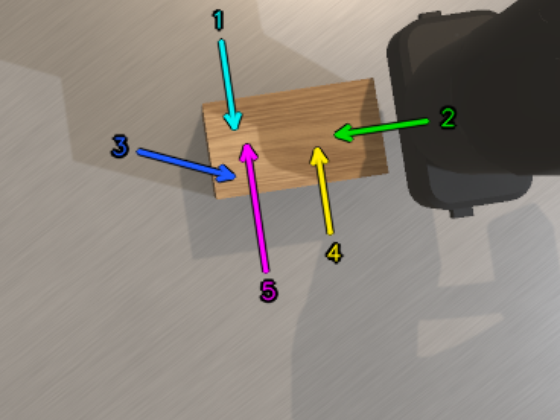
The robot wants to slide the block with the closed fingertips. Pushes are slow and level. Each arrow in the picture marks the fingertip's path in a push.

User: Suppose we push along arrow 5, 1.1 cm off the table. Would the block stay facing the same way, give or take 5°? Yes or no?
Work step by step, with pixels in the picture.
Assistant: The push goes from (265, 270) to (246, 146).
In the picture, it goes mostly up.
The center of mass is at (289, 141). Projected to the push's height, it's at (285, 142).
The push's line passes left of the center of mass.
Pushing up, left of the center of mass, turns it clockwise.
Answer: No
